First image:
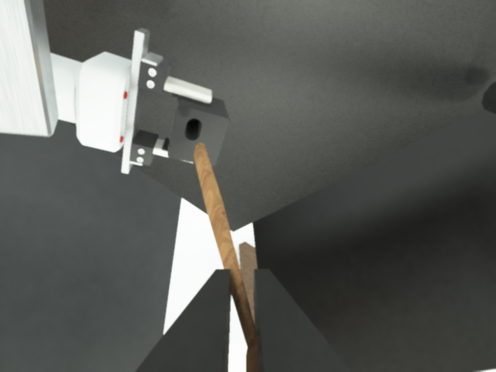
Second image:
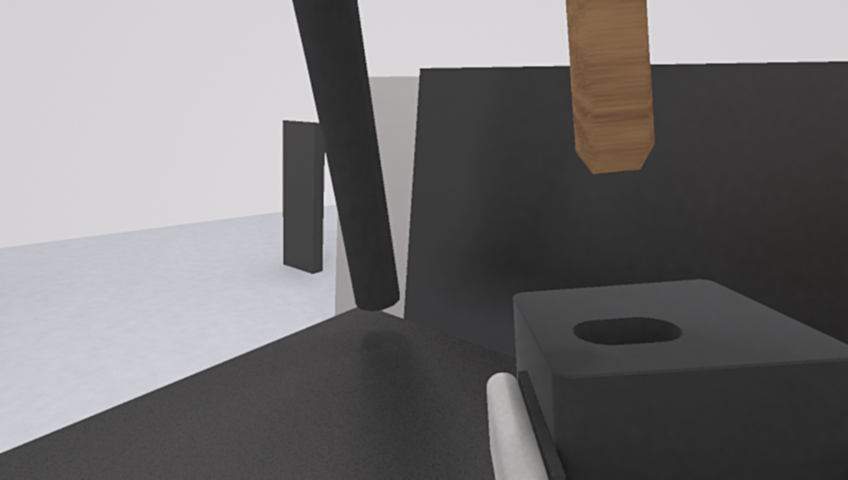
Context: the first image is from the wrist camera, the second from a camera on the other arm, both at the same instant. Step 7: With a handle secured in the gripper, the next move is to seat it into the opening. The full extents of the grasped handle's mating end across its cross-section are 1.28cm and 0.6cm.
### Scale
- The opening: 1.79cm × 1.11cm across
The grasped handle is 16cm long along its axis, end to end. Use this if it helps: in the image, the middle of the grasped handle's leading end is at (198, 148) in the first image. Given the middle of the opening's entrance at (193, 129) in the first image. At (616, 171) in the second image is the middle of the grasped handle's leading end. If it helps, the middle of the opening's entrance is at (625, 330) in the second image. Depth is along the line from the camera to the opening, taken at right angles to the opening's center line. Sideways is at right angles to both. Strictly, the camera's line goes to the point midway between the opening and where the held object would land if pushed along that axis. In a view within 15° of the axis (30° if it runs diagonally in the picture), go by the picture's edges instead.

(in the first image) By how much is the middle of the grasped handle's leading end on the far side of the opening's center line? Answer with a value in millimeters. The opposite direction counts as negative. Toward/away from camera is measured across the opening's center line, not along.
0.6

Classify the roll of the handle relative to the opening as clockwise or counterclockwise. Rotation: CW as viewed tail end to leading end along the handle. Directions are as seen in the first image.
Counterclockwise

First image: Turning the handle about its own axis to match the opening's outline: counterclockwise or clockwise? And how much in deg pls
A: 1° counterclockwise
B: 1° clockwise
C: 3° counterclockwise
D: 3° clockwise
D

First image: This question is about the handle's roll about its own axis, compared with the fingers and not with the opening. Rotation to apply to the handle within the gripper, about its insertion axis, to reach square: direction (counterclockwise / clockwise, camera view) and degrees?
counterclockwise, 17°

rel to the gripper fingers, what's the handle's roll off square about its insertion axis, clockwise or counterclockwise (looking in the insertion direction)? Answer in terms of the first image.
clockwise

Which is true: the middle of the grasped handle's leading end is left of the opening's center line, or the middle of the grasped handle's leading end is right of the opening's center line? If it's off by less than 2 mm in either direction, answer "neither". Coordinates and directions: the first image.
Right

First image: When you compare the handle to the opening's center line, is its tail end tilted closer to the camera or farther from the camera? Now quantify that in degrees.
Farther, 1°

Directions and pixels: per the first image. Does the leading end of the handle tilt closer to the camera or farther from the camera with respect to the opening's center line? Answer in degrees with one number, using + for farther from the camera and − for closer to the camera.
-1

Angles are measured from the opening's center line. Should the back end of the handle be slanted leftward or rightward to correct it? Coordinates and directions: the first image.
It should be slanted leftward.

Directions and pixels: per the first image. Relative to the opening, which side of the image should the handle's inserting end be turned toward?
Right

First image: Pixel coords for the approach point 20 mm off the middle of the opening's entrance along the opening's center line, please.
(193, 142)

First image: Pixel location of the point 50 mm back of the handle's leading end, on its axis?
(212, 197)

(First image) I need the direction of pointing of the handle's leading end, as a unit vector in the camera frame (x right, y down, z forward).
[-0.27, -0.61, 0.75]

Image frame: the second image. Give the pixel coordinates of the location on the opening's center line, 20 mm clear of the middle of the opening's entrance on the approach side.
(625, 216)

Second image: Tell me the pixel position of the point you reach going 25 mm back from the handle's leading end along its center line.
(606, 19)

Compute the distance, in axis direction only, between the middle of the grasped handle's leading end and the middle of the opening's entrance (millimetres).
27.2 mm

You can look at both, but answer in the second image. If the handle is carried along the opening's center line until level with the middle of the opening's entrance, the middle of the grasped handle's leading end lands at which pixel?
(617, 323)

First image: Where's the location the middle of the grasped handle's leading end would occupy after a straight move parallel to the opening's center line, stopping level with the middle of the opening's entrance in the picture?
(197, 130)

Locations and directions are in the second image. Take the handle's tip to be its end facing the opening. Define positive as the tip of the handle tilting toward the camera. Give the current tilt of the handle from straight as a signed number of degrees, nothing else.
6

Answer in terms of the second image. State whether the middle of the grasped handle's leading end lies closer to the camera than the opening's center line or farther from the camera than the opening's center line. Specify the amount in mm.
Farther, 2.9 mm

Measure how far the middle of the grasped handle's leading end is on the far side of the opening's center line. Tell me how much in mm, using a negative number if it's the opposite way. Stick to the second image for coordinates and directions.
2.9
